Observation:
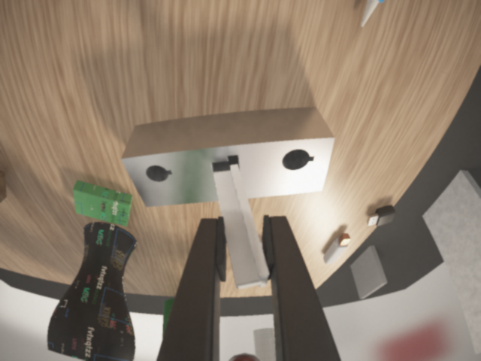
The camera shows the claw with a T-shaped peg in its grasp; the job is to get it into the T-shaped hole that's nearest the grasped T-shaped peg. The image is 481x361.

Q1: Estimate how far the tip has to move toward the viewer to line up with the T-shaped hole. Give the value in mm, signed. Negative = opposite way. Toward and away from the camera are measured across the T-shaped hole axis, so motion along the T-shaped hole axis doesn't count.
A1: 0.8
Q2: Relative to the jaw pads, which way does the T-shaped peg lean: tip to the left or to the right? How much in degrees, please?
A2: left, 11°
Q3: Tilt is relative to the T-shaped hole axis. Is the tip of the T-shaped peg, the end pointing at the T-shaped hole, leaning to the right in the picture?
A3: No
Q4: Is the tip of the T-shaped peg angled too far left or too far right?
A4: Too far left
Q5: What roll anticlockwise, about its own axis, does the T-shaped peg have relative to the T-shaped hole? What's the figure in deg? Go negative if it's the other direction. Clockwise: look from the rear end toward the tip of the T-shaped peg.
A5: -2
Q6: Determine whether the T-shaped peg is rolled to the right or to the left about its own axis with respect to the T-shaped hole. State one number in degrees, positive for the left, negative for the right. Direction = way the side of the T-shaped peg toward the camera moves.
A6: -2
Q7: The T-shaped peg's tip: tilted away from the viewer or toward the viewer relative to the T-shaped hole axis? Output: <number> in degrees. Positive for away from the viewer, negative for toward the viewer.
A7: 0
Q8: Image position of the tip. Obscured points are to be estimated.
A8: [225, 173]
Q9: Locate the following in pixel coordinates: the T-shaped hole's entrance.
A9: [225, 166]
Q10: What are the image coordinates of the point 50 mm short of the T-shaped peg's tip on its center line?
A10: [250, 276]
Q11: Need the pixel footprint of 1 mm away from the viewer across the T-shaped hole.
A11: 1.6
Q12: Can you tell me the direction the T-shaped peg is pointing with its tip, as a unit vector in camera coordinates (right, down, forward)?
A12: [-0.20, -0.71, 0.67]
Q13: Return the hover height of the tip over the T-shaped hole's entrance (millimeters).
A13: 4.0 mm
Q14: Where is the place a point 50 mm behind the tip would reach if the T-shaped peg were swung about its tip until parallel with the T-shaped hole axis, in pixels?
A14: [231, 278]
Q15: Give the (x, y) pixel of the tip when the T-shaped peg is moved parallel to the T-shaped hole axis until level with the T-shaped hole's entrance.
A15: [225, 167]
